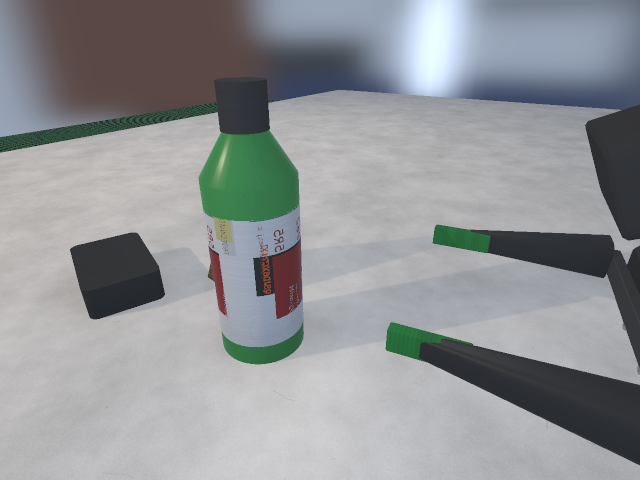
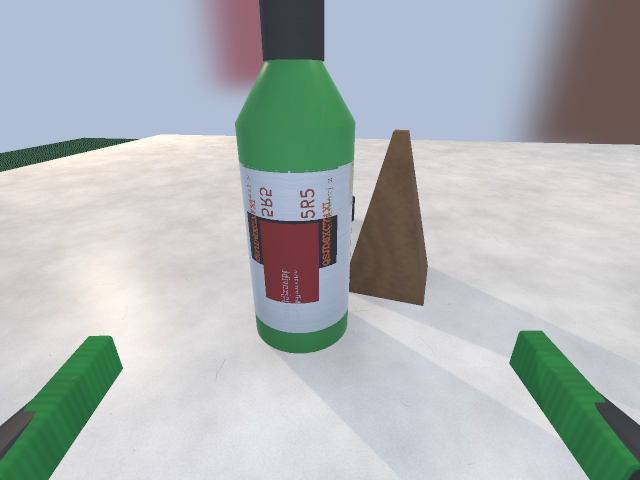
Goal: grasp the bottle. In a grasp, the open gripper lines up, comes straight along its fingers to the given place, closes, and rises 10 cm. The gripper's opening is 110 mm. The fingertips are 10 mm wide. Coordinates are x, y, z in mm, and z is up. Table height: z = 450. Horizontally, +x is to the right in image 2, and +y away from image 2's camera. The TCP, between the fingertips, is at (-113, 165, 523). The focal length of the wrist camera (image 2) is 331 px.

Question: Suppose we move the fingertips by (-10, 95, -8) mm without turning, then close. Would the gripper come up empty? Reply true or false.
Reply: false

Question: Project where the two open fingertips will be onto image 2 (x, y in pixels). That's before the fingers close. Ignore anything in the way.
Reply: (200, 235) and (401, 233)

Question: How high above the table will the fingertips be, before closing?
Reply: 65 mm
